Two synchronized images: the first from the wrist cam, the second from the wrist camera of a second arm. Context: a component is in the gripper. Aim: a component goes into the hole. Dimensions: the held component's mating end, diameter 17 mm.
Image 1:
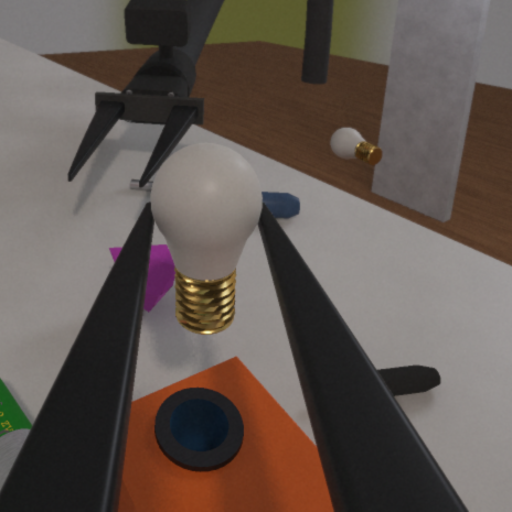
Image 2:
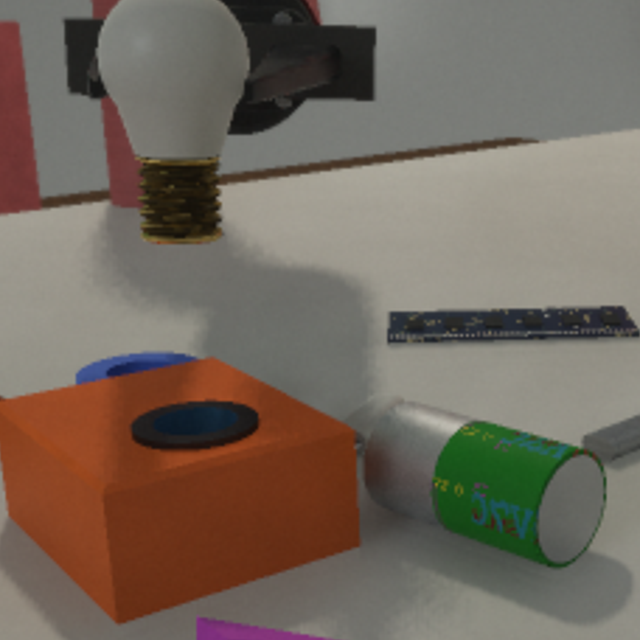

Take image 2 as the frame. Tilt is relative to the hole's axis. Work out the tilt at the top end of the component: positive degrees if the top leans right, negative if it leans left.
+2.6°

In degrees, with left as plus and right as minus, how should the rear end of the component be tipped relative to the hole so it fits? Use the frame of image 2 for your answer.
+2.6°

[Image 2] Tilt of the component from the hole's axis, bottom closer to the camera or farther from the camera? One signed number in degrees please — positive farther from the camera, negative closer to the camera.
-0.4

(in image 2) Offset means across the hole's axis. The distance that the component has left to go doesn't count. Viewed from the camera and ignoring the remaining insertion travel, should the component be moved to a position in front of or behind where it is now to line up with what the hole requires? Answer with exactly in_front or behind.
in_front

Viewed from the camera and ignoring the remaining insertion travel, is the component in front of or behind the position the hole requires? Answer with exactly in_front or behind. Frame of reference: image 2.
behind
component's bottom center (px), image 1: (205, 314)
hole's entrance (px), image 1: (199, 423)
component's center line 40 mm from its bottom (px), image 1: (206, 182)
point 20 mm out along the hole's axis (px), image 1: (202, 367)
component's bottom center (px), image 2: (181, 237)
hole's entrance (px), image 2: (195, 420)
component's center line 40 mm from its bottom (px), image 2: (173, 35)
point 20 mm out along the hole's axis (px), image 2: (187, 330)
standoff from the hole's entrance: 39.2 mm
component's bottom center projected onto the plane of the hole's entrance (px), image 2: (198, 417)
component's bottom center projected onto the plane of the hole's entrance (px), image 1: (198, 428)

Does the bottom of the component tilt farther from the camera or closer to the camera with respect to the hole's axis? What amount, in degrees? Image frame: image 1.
farther, 0.9 degrees
